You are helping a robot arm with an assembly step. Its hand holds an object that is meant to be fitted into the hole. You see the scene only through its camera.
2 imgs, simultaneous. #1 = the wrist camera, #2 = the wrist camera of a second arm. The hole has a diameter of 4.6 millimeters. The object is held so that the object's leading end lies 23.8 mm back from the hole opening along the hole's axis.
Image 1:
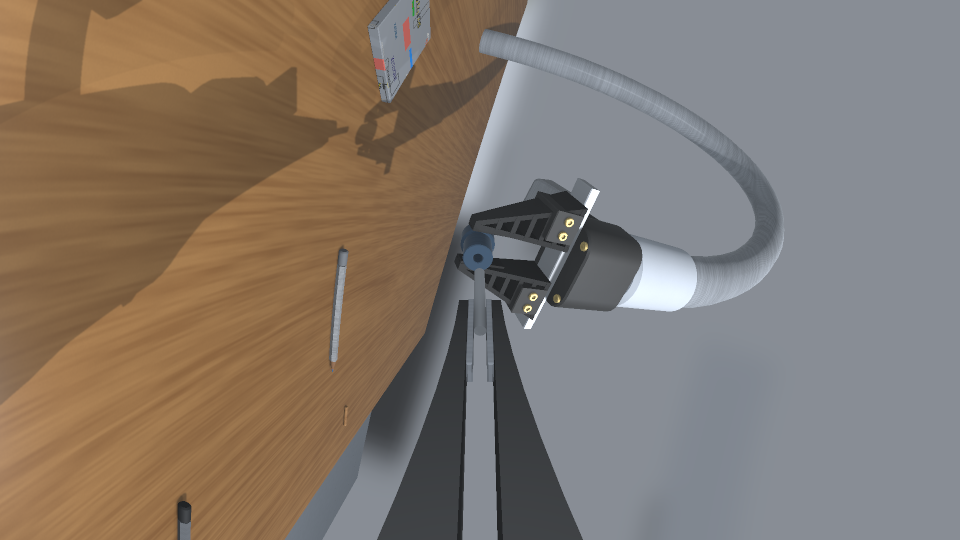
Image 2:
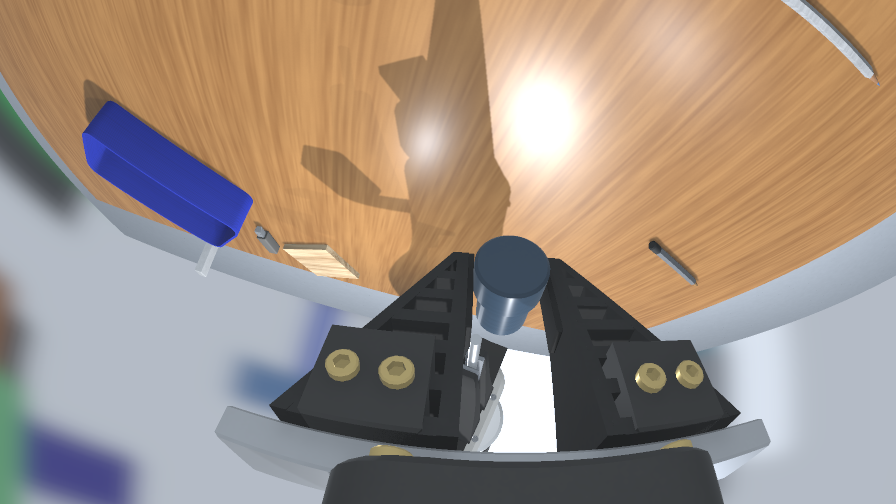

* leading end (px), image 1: (479, 272)
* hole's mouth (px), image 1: (477, 258)
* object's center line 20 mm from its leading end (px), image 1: (479, 299)
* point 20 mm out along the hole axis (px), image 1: (477, 280)
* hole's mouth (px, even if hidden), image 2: (501, 312)
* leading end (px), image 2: (475, 339)
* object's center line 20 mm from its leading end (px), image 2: (473, 358)
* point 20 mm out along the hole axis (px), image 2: (493, 339)
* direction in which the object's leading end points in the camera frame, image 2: [-0.02, -0.61, -0.79]
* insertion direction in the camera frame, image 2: [-0.02, -0.61, -0.79]
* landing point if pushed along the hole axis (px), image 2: (480, 307)
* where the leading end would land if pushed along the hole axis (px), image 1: (479, 246)
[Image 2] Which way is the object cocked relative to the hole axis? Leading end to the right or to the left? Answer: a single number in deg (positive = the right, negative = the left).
0
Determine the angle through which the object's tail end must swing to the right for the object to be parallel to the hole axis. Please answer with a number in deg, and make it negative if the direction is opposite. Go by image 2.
0
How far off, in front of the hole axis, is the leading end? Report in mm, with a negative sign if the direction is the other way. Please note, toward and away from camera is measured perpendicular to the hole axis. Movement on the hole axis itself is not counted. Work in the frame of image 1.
+6.1
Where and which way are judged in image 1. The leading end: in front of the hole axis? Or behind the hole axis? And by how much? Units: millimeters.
6.1 mm in front
